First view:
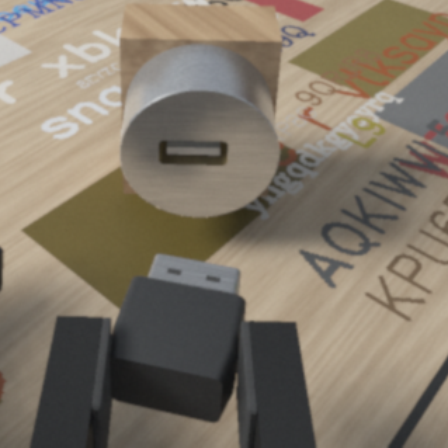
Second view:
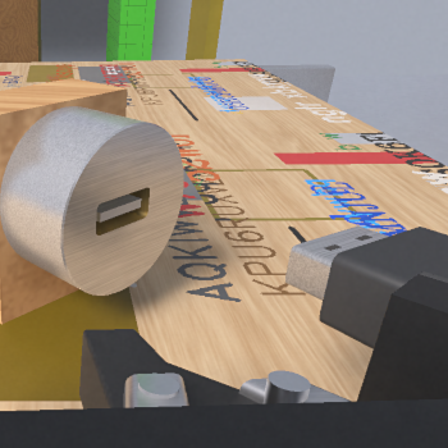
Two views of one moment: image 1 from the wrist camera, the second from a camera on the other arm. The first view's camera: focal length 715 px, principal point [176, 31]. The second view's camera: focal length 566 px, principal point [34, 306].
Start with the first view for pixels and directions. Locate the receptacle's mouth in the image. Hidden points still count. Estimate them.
[193, 153]

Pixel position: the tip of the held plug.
[197, 273]

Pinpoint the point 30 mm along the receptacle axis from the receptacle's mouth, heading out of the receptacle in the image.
[193, 236]

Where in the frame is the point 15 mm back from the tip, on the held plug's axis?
[180, 333]

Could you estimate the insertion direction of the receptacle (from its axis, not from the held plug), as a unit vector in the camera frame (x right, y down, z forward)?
[0.02, -0.47, 0.88]

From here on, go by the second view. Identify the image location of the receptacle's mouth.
[123, 211]

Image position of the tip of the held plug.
[322, 253]

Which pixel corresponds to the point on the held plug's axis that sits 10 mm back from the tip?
[375, 275]

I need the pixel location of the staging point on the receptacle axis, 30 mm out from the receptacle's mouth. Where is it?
[234, 253]

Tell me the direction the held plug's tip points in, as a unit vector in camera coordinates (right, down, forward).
[-0.46, -0.42, 0.78]

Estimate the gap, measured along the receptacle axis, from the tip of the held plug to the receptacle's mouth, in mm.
46

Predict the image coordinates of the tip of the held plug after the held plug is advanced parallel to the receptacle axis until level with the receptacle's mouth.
[126, 187]

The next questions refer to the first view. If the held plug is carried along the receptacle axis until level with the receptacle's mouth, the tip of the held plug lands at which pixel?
[195, 135]

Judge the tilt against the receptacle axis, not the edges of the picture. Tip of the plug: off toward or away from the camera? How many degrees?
Away, 3°

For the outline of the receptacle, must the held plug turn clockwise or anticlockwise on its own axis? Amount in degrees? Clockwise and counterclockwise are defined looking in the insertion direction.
0 degrees

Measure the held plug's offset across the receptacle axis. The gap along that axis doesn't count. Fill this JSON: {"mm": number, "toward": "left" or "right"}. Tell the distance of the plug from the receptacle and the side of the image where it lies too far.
{"mm": 1, "toward": "right"}

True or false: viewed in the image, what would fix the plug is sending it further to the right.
False

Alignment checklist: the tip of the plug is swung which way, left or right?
right

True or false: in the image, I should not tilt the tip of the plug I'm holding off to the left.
False

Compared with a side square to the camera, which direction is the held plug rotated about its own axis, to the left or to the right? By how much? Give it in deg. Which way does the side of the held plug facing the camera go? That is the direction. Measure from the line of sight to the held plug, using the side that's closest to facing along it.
10 degrees left

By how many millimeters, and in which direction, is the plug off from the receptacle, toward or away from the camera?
6 mm toward the camera

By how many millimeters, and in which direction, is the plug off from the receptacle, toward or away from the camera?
6 mm toward the camera

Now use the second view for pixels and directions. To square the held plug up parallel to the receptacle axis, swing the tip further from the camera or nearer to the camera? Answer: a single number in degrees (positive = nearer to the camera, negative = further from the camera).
12

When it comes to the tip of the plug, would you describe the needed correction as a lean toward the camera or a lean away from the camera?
Toward
